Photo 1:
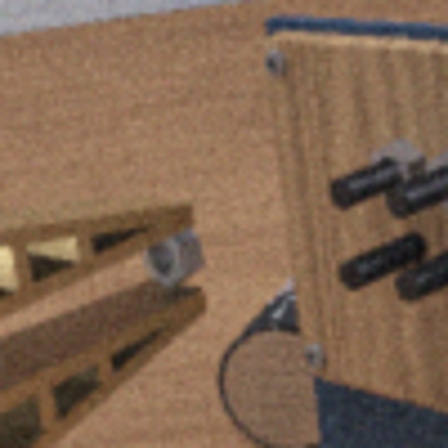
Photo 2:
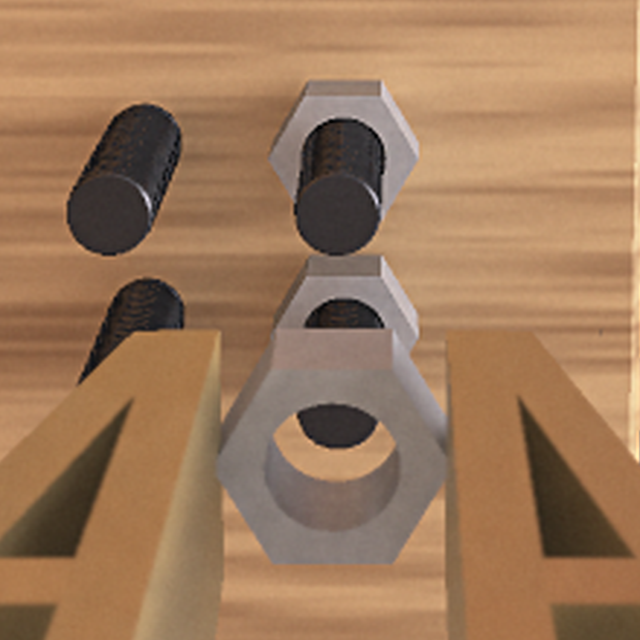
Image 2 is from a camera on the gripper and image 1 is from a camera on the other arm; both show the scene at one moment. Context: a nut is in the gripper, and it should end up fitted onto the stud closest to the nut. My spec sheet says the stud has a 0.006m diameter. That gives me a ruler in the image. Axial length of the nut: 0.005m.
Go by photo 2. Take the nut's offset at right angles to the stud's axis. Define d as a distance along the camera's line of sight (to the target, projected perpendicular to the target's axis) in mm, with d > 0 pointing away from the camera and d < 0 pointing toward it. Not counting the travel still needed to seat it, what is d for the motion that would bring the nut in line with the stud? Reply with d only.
1.3
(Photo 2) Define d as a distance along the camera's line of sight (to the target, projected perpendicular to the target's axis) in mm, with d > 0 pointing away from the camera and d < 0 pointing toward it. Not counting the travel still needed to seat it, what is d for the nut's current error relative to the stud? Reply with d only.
-1.3
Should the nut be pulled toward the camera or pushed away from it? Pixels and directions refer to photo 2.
pushed
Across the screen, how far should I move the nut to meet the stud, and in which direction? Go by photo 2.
1.0 mm to the left
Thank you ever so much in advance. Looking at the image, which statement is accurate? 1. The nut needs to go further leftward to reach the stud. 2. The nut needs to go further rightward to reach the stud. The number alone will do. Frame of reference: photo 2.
1
